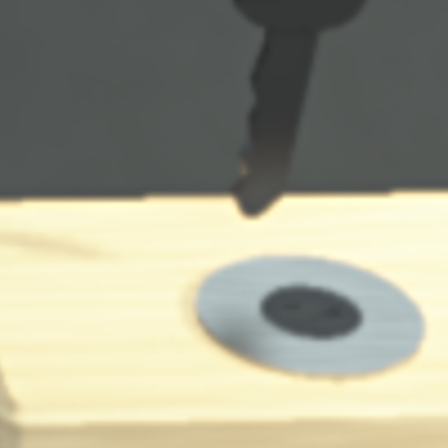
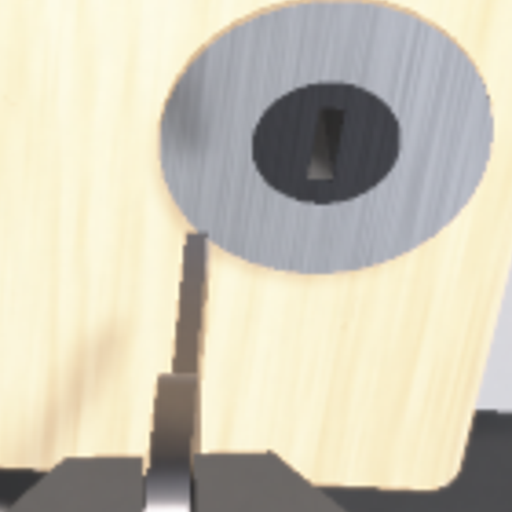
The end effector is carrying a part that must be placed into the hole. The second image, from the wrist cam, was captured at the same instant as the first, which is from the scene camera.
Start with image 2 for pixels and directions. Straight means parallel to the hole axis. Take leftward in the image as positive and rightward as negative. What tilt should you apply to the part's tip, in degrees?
4°
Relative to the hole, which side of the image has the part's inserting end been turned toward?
Right
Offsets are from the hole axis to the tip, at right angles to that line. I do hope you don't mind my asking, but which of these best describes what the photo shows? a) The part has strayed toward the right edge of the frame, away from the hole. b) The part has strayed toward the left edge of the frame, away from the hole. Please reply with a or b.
b
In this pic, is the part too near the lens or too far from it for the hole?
Too far
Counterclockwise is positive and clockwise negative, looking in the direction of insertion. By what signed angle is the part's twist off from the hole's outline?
+7°
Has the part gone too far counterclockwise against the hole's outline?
Yes
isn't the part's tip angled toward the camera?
no
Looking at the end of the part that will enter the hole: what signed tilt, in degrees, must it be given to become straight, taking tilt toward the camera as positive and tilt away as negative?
7°
